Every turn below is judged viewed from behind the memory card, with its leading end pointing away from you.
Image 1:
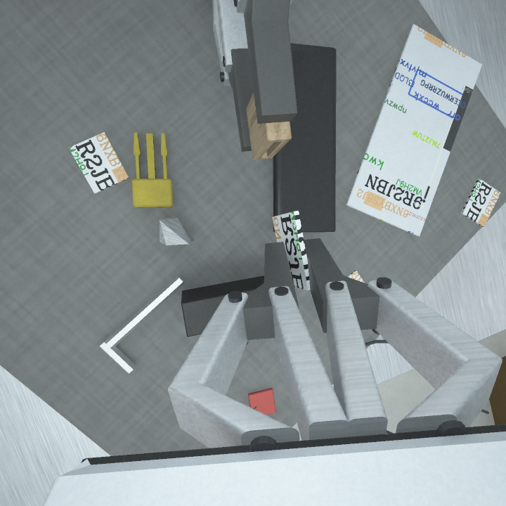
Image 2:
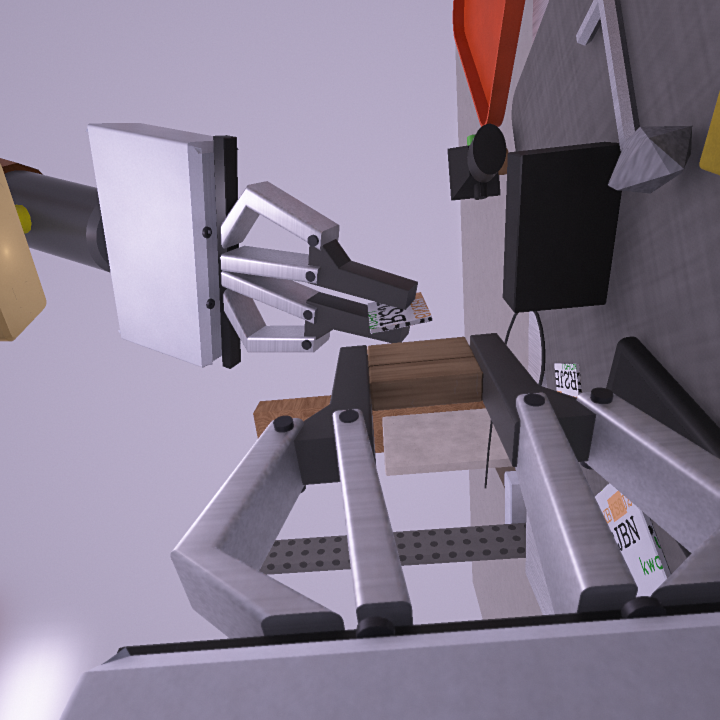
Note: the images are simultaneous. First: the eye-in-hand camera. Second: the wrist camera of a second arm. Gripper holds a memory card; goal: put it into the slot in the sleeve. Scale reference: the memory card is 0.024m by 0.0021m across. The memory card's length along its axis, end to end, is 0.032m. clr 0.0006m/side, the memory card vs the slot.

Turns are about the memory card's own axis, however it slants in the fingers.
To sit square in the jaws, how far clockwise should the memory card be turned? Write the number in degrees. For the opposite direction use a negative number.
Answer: -19
